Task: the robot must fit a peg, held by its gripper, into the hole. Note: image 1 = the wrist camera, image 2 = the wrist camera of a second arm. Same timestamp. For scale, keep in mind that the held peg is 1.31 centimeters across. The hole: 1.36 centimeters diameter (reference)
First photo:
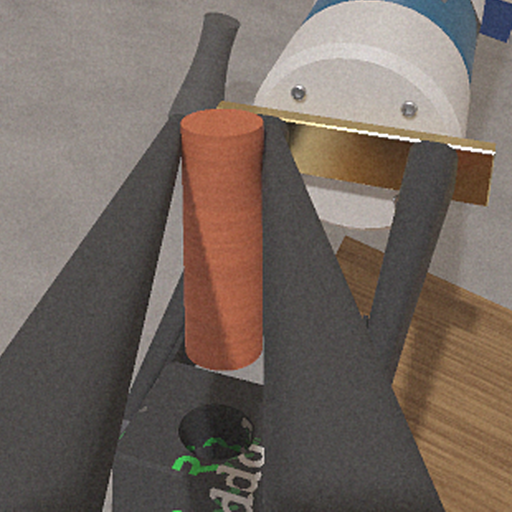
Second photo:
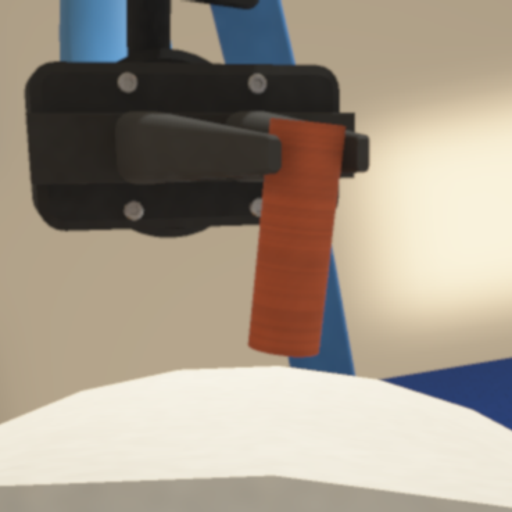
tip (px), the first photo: [224, 346]
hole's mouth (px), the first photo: [216, 430]
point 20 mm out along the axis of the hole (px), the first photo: [222, 330]
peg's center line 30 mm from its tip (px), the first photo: [222, 180]
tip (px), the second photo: [283, 348]
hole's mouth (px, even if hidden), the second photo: [284, 448]
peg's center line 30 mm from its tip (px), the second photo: [301, 180]
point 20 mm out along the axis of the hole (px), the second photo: [289, 342]
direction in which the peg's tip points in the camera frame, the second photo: [-0.11, 0.96, 0.28]
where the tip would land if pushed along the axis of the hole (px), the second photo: [278, 444]
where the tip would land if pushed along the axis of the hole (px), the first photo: [219, 440]
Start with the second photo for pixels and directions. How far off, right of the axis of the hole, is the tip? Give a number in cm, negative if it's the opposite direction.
-0.11
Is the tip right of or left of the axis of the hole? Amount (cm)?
left, 0.11 cm
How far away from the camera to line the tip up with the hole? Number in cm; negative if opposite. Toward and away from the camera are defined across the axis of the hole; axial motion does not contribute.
-0.19
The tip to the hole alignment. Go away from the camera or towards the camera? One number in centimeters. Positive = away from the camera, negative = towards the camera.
-0.19
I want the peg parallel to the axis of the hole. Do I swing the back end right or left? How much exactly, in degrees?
left, 3°
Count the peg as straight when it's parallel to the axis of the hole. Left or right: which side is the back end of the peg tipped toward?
Right
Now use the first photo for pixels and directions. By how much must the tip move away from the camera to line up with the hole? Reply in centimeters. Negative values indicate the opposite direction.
0.22
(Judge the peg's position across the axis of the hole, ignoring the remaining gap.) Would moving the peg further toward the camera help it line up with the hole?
No
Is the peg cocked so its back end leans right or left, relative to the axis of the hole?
left
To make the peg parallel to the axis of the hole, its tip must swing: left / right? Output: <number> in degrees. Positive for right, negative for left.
-3
